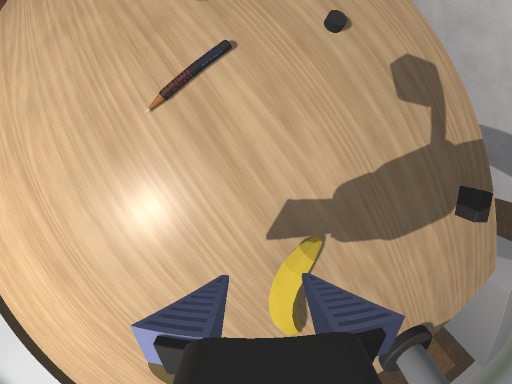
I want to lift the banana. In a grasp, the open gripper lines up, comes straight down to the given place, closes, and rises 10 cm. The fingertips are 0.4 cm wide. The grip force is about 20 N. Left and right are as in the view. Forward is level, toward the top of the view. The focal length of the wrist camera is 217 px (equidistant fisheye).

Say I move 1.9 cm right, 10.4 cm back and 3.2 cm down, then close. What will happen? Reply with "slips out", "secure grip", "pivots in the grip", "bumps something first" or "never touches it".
never touches it

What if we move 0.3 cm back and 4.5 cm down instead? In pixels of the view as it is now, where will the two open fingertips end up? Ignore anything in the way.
(234, 252) and (291, 251)
